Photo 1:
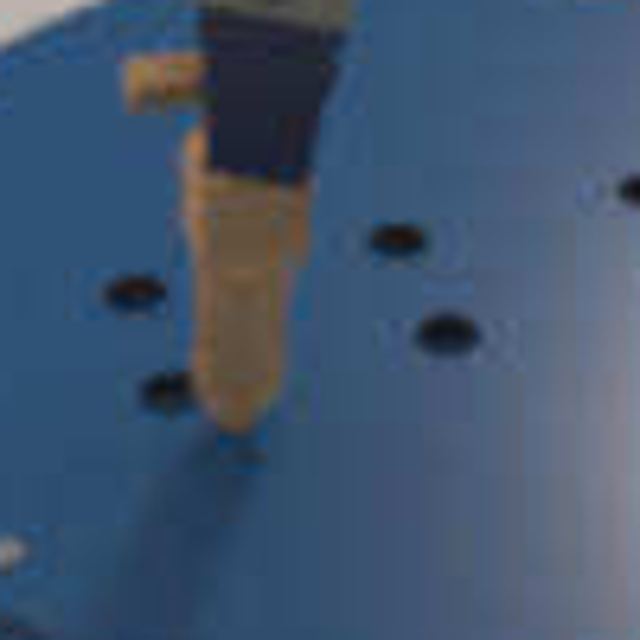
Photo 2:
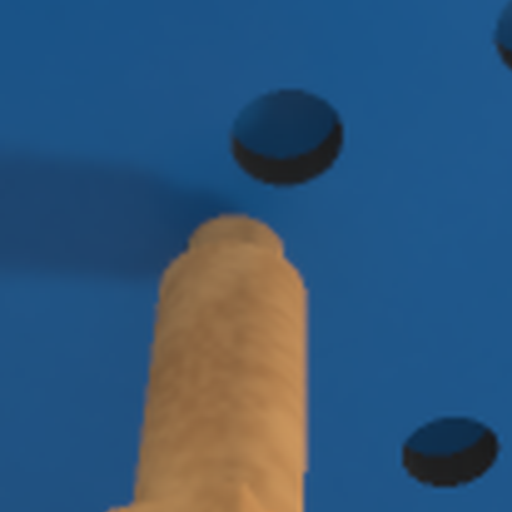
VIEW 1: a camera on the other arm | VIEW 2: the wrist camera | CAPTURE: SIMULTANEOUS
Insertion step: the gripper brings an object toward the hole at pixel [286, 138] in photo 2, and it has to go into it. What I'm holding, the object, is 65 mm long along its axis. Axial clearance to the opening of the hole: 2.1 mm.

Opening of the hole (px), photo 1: (173,392)
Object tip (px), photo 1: (236,407)
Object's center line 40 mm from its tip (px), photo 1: (247,193)
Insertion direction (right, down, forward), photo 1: [0.03, 0.69, 0.72]
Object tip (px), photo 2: (235,249)
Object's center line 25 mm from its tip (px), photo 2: (220,474)
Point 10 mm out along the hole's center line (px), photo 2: (296,204)
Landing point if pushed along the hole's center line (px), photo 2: (234,236)
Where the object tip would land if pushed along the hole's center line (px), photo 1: (237,418)

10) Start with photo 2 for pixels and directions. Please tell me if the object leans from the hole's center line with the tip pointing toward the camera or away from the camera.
Toward

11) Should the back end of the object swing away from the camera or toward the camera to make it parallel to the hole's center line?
Toward

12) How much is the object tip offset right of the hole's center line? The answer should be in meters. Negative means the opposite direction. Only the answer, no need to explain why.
-0.0056

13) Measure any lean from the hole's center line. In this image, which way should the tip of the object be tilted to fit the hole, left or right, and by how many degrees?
Left, 6 degrees

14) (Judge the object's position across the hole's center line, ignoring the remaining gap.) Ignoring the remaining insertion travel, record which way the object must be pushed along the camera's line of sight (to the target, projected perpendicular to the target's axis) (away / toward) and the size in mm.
Toward, 9.8 mm

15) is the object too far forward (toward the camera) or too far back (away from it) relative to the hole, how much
too far back, 9.8 mm

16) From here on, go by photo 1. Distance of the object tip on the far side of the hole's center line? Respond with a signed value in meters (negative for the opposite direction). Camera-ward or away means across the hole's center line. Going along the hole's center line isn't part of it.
-0.0069

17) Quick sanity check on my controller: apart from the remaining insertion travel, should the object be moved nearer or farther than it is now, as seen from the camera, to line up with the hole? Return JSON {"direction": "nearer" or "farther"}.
{"direction": "farther"}

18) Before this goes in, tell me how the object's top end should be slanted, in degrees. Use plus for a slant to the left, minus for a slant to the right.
+5°
